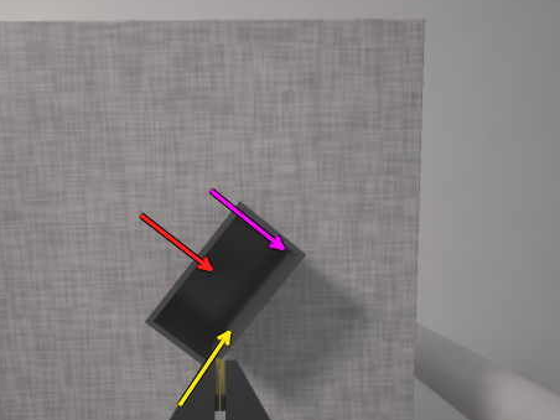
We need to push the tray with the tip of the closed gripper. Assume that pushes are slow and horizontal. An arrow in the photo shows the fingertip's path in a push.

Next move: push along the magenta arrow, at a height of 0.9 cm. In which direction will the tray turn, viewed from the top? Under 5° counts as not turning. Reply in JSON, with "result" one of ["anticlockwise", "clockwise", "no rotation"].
{"result": "clockwise"}
